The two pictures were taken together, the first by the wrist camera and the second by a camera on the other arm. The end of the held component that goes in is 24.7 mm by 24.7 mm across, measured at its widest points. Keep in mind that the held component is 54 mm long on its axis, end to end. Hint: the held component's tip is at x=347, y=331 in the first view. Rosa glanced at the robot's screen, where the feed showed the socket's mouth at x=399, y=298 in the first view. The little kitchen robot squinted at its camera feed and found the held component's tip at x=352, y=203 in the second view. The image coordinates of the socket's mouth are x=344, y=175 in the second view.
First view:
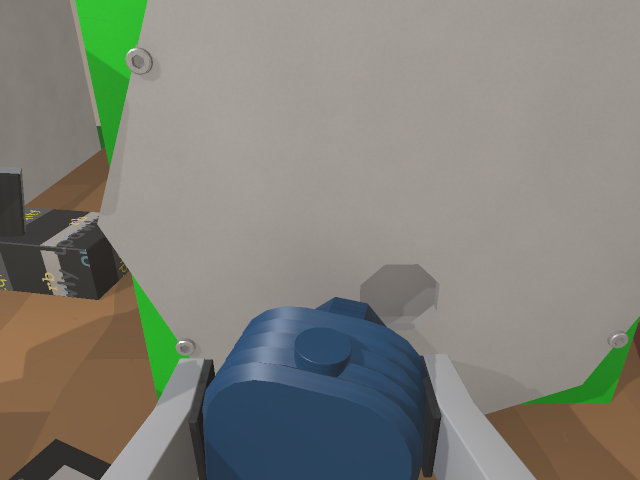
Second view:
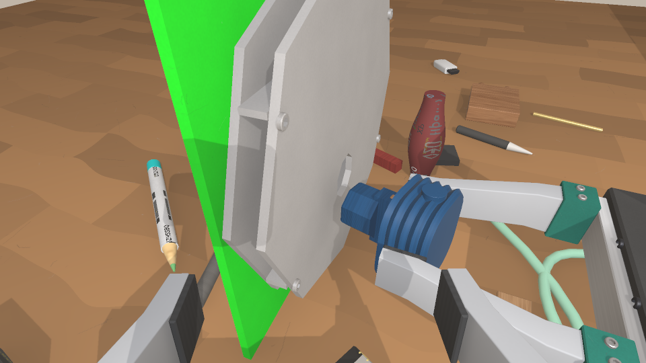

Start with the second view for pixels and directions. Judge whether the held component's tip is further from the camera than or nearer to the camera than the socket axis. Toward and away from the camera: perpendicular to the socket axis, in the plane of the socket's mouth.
nearer
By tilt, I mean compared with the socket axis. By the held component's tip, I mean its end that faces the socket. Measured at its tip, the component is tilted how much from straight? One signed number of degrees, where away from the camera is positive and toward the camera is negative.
+12°
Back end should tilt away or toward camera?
away
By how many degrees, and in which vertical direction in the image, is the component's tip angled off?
8° up
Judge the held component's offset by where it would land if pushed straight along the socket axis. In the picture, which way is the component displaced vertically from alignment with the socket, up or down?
Down
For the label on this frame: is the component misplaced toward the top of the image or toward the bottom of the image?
Bottom
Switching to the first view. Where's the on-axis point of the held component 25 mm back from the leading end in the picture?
x=330, y=386
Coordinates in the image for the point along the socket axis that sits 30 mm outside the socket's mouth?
x=417, y=359
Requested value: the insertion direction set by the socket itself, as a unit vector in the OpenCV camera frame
[-0.02, -0.45, 0.89]
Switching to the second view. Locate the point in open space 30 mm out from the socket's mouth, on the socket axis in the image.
x=393, y=186
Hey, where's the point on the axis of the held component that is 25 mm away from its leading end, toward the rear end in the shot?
x=391, y=220
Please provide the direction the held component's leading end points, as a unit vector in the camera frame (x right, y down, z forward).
[-0.80, -0.34, 0.49]
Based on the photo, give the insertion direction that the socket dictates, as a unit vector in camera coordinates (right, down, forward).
[-0.93, -0.23, 0.30]
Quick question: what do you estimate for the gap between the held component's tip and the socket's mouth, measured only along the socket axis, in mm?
11.2
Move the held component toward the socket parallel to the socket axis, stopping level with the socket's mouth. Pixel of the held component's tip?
x=334, y=198
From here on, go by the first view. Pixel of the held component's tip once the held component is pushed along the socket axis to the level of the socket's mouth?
x=344, y=310
